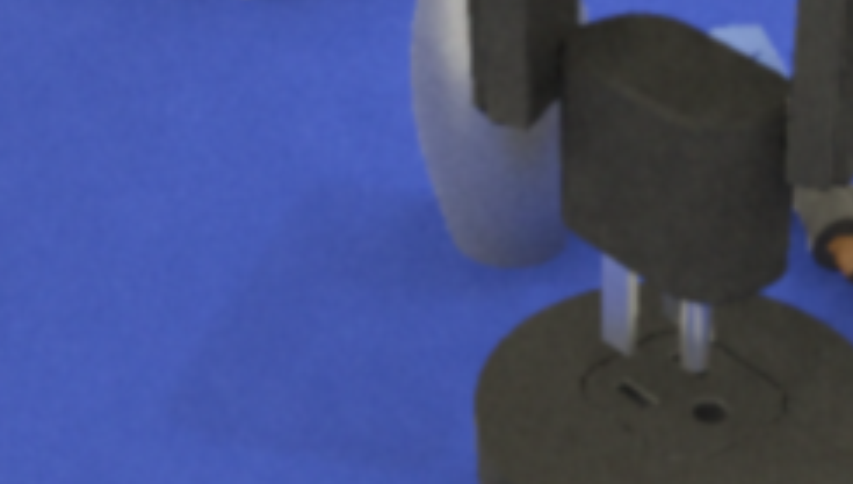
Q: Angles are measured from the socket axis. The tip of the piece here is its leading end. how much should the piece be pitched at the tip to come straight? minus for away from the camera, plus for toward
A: -5°

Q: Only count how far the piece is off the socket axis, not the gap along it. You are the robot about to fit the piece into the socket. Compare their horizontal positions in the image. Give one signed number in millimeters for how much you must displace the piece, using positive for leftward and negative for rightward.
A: -3 mm

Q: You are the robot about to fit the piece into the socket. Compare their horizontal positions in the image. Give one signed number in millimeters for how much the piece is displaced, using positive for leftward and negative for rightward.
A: +3 mm
